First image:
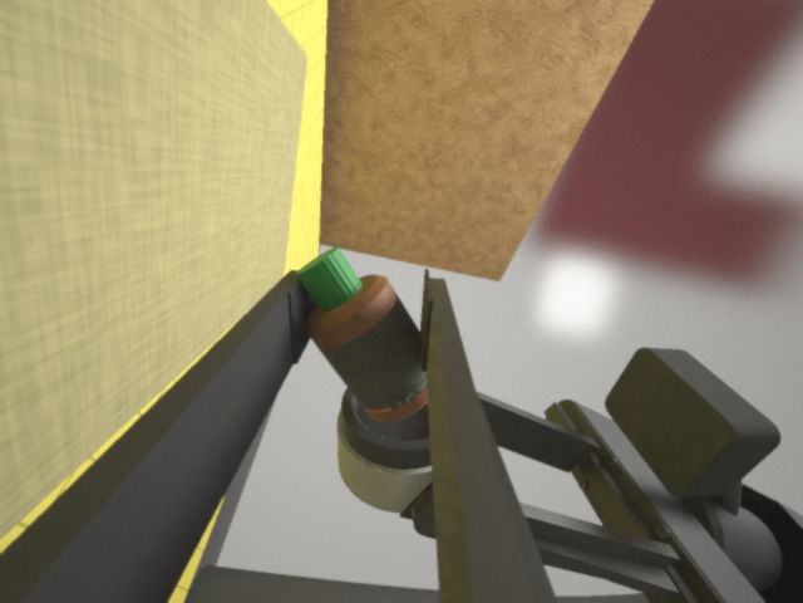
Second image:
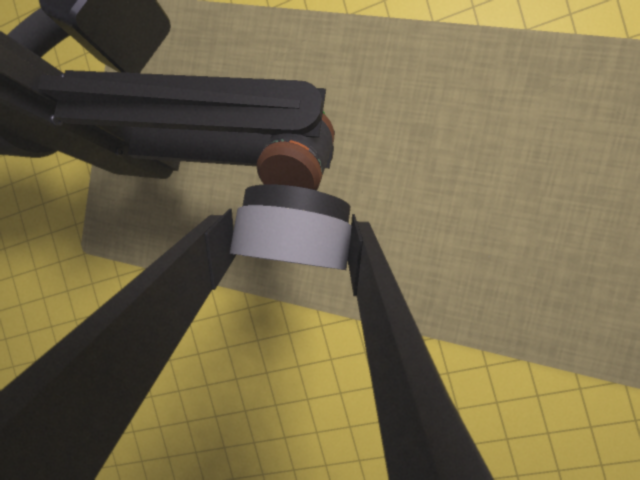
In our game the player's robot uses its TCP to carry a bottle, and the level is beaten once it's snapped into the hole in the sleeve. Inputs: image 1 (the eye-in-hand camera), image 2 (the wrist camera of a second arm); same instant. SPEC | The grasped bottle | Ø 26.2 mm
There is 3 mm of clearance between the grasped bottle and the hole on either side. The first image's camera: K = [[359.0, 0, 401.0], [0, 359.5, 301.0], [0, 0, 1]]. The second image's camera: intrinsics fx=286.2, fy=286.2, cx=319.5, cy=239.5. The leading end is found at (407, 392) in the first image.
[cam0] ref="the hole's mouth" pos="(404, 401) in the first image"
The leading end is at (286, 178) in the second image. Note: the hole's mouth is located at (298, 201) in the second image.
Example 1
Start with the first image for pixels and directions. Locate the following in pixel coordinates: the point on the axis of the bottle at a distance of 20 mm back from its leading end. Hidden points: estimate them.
(372, 341)
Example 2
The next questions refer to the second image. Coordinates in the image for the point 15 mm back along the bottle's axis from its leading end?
(296, 156)
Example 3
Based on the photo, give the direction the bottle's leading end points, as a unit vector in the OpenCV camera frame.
[-0.21, 0.76, -0.61]
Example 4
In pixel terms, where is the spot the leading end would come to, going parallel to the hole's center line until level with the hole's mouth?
(283, 199)
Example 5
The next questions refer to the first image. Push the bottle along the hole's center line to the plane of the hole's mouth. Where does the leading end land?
(405, 413)
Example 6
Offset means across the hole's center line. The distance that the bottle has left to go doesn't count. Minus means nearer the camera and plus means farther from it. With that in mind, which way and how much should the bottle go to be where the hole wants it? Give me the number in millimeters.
+6.0 mm
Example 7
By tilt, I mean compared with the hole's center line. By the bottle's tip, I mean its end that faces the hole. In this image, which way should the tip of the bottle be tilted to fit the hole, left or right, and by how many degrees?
Left, 33 degrees
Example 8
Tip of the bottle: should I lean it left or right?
Left.
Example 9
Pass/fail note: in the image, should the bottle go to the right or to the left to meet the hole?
To the left
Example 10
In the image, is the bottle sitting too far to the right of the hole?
Yes
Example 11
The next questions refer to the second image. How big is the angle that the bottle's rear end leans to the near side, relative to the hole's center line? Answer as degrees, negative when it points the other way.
-32
